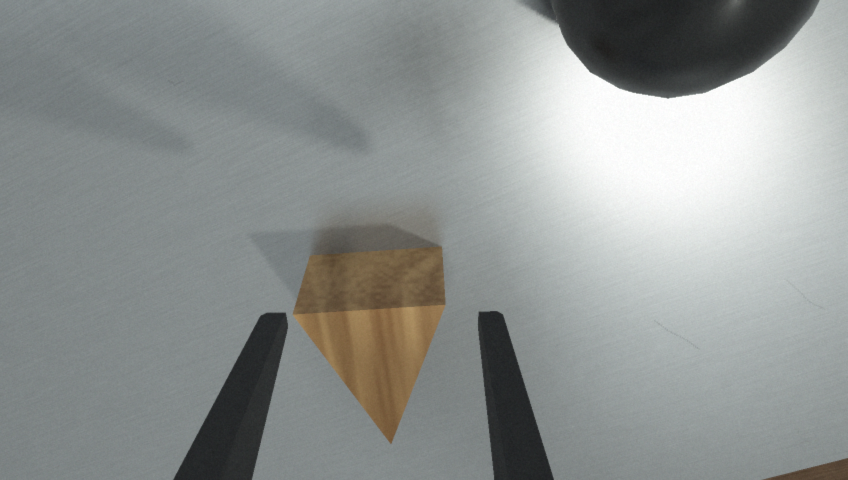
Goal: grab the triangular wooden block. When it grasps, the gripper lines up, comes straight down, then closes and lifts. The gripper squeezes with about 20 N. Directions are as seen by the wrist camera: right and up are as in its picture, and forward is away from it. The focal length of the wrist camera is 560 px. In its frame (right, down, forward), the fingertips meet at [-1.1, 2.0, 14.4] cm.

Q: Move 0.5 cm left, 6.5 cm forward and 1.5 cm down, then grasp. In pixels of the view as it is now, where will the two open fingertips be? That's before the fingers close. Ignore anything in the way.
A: [315, 335] and [447, 335]

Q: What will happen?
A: It's held firmly, and lifts cleanly.
